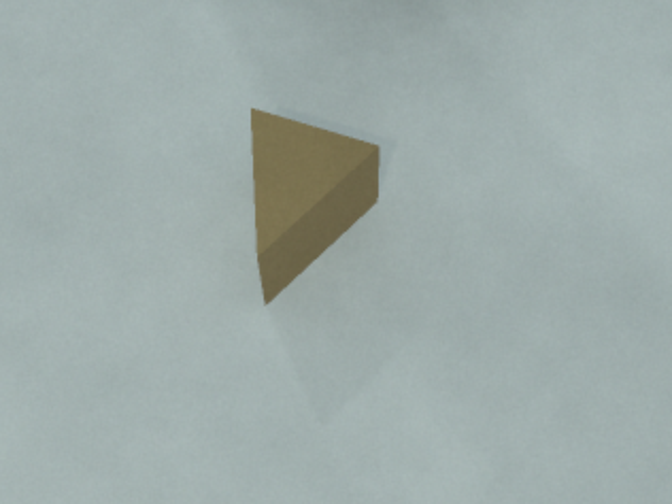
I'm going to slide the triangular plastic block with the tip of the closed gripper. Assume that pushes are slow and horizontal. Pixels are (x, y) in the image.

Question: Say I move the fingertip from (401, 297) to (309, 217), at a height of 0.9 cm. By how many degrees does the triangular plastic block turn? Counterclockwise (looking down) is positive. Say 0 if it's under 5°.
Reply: 0
